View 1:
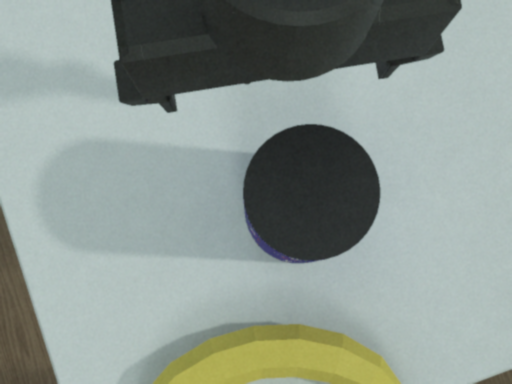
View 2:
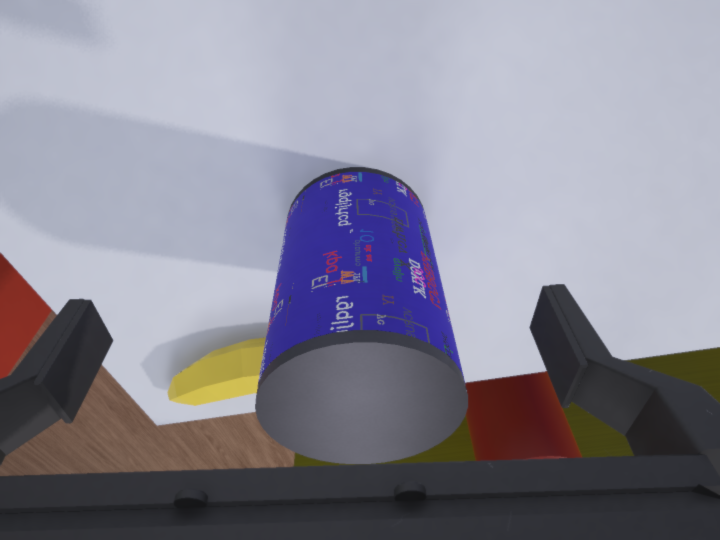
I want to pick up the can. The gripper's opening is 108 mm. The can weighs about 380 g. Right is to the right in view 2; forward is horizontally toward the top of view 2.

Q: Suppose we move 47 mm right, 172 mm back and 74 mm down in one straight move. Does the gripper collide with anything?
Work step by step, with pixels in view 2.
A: Path of the gripper's tip: (319, 313) to (417, 422)
Height above the table: 120 mm to 46 mm
Nothing is in the way.
Answer: No.
